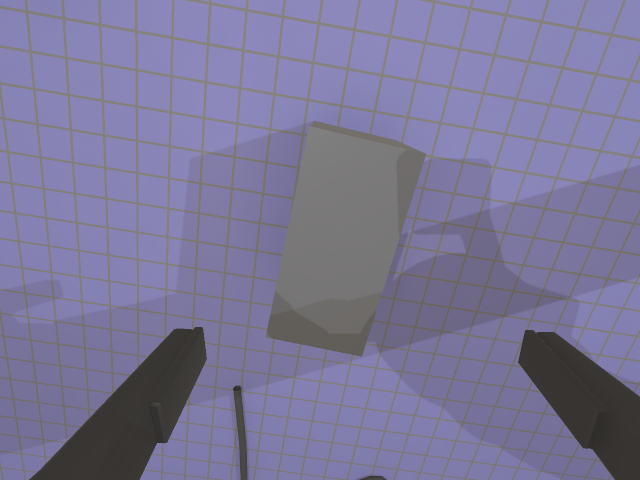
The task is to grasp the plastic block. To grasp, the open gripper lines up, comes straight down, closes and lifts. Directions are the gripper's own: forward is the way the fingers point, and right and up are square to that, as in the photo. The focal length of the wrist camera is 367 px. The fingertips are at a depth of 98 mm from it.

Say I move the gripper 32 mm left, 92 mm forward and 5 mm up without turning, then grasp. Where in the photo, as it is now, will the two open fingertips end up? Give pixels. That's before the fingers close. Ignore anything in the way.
[197, 223] and [365, 224]

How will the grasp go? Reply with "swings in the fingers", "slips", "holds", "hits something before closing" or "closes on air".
hits something before closing
